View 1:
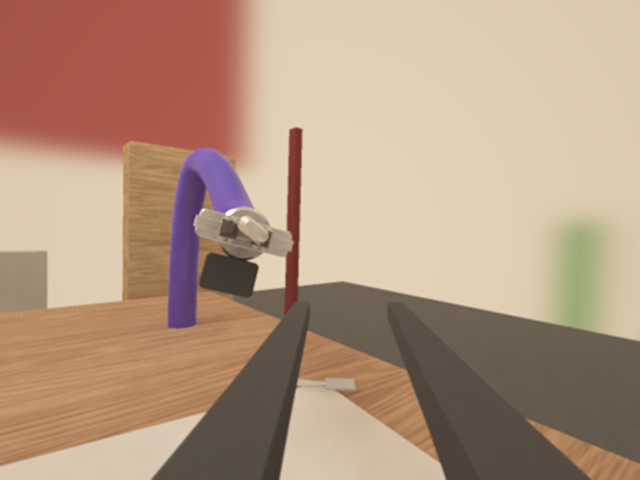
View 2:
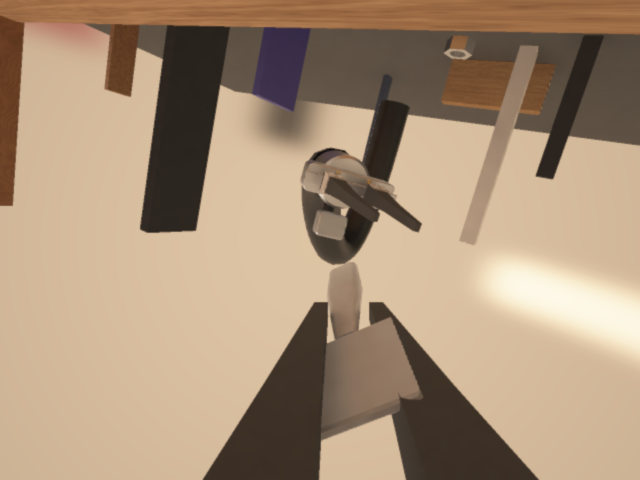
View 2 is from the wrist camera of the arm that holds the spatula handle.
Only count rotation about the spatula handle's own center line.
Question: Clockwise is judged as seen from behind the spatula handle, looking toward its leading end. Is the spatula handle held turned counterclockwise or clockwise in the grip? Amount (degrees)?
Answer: Counterclockwise, 24°
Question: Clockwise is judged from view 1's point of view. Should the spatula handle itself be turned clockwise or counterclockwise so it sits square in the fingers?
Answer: Counterclockwise
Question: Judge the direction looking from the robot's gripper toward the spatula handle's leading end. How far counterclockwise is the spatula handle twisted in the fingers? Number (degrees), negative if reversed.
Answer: 24
